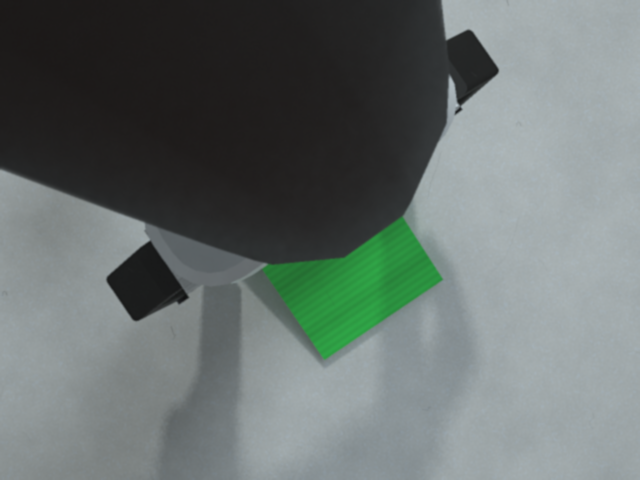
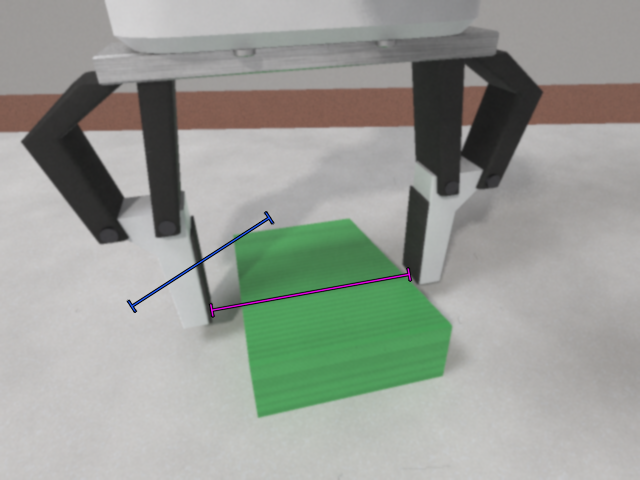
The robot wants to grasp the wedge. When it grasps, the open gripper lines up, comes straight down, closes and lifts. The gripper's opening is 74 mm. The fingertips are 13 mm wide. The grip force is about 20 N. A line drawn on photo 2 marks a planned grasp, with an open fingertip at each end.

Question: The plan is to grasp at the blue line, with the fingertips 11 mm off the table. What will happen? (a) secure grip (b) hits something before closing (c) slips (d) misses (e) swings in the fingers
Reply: d
